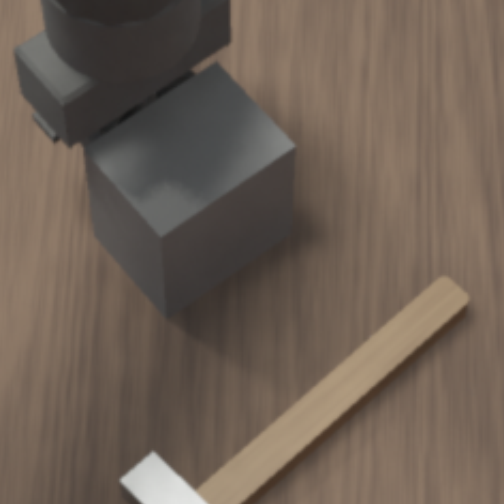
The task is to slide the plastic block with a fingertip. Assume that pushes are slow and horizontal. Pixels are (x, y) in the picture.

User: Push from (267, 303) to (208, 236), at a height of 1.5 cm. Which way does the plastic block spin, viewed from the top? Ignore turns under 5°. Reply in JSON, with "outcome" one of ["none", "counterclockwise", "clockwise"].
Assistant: {"outcome": "none"}
